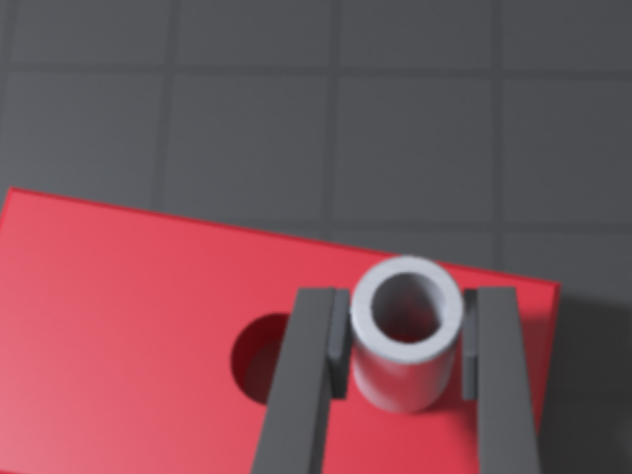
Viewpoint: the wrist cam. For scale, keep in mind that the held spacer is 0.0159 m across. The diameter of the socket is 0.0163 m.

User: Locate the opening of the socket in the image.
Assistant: [278, 359]

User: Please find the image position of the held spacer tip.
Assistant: [401, 365]

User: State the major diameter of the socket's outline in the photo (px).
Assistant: 99 px

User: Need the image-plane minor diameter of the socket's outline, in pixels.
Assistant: 93 px

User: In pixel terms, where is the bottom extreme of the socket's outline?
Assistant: [276, 407]

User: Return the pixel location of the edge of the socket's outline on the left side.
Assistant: [229, 358]

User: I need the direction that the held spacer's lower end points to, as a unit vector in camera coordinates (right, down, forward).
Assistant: [-0.08, 0.35, 0.93]

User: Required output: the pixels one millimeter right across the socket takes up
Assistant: 6.0

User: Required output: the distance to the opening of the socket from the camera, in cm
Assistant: 19.9 cm

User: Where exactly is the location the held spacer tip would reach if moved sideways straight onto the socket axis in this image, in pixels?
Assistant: [277, 355]

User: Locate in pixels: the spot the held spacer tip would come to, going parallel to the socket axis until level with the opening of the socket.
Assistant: [402, 368]

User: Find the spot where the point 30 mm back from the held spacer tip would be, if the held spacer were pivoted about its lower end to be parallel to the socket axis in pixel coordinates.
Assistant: [396, 314]

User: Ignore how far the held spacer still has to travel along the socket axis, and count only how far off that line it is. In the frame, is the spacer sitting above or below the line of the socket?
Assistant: Below

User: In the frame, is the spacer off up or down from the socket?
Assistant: down

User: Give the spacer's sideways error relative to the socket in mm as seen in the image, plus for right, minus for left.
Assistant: +20.5 mm

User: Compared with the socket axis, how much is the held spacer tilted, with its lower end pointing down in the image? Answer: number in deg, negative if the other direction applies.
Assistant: 1
